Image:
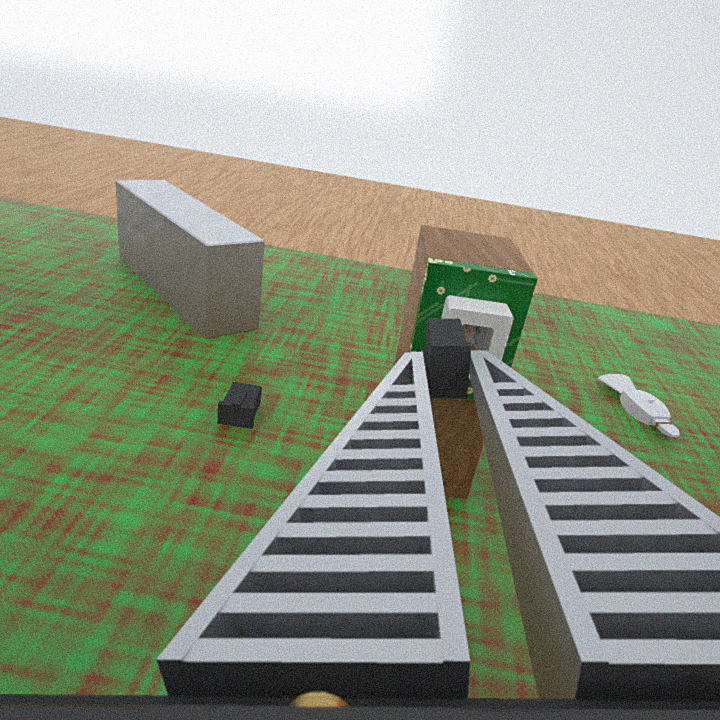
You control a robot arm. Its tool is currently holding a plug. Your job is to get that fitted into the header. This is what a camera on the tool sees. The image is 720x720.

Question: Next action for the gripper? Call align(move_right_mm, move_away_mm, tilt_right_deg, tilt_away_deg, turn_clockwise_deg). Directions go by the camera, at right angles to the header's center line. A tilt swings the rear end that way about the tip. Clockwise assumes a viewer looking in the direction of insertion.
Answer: align(6.5, 8.8, 0, 0, 9)
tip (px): [442, 339]
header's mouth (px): [473, 346]
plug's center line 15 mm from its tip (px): [448, 370]
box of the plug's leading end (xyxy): [424, 317, 460, 360]
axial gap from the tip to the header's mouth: 10.1 mm
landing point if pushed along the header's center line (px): [438, 321]
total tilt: 0°
